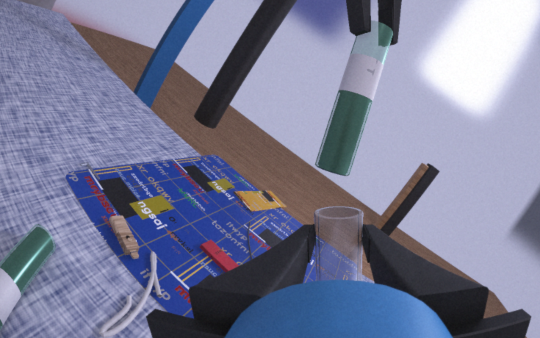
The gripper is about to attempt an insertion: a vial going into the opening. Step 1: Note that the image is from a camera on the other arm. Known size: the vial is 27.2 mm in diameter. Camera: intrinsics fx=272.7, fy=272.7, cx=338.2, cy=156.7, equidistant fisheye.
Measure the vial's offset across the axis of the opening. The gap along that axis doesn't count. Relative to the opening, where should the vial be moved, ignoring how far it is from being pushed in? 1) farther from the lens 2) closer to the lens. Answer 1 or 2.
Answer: 2

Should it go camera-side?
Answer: Yes.

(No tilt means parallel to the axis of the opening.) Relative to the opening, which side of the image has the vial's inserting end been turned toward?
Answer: Left

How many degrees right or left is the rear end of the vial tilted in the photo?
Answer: 18° right.
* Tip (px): [331, 170]
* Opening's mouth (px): [338, 212]
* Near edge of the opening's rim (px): [338, 217]
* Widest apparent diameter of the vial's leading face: 32 px
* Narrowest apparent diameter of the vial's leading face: 3 px
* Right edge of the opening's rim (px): [359, 211]
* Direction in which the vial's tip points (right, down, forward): [-0.30, 0.95, 0.05]
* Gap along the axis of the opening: 25.5 mm
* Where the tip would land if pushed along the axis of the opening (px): [332, 203]
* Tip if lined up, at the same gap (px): [338, 174]
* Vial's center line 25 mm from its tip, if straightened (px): [331, 137]
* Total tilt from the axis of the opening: 18 degrees
